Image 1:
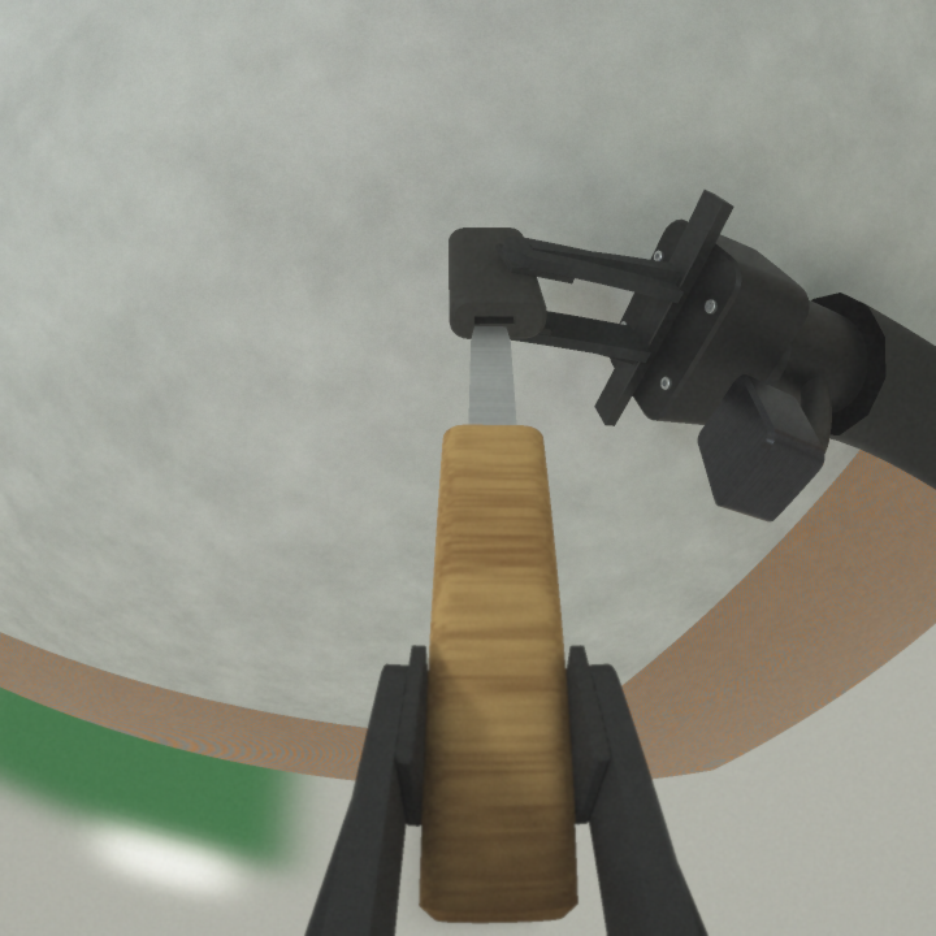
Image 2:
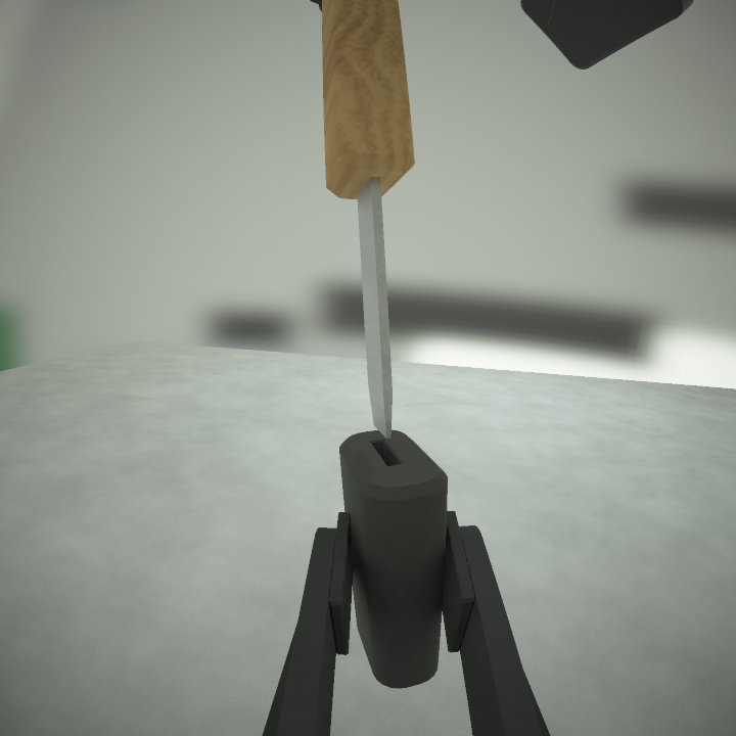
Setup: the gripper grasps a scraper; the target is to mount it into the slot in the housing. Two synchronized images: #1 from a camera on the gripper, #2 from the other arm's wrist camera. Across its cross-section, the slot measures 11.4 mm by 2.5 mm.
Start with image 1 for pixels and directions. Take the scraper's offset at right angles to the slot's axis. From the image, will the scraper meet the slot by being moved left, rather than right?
No
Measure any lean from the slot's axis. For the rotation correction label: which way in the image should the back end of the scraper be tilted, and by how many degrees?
Right, 3.3°
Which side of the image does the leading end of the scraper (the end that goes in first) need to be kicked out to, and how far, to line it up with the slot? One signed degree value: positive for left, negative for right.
3.3°
